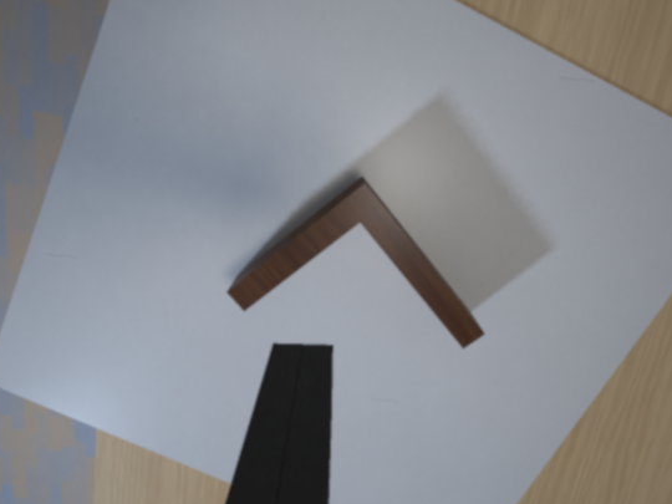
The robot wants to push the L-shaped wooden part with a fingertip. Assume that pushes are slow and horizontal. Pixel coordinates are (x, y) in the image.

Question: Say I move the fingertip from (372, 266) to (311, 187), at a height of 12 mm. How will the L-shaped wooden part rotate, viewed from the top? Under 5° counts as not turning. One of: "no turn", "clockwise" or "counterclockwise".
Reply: no turn

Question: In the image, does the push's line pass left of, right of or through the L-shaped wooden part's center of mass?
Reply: Through it

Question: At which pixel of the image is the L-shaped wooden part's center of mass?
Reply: (361, 256)

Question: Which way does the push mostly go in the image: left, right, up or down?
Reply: up
